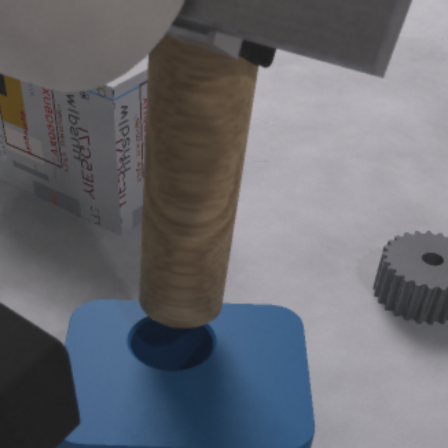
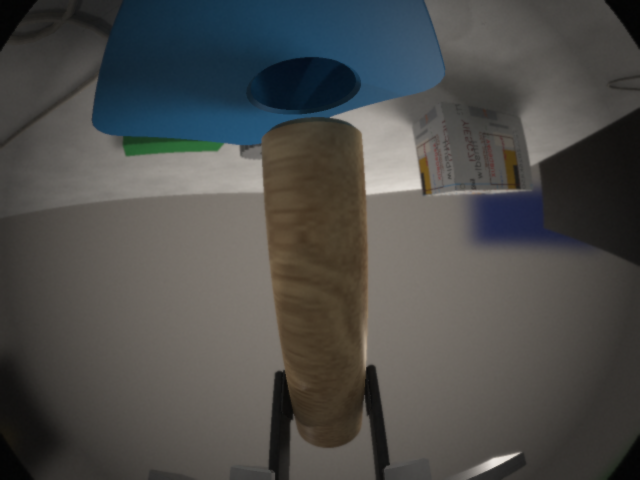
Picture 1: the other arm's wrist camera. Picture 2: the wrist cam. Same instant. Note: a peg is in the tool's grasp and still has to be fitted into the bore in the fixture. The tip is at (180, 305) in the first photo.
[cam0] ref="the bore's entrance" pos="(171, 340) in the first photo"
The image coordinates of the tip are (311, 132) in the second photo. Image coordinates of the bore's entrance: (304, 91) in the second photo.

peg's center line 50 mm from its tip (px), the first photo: (193, 166)
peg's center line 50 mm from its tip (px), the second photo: (320, 296)
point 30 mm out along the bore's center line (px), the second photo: (315, 192)
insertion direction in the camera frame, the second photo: [-0.11, -0.99, -0.12]
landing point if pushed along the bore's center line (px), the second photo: (307, 100)
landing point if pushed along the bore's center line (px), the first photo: (180, 330)

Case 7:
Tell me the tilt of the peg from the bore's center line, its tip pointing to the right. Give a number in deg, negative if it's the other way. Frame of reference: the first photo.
-4

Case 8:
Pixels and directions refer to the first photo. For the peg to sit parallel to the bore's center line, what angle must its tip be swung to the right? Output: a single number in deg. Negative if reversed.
4

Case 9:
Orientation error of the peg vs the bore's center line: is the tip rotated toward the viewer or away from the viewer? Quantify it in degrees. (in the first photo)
toward, 1 degree

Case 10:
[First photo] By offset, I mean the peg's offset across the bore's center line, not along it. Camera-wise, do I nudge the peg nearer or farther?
nearer

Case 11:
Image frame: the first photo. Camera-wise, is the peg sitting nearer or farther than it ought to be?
farther

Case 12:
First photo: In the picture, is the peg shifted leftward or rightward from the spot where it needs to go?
It's shifted rightward.

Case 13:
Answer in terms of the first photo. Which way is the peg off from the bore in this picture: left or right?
right
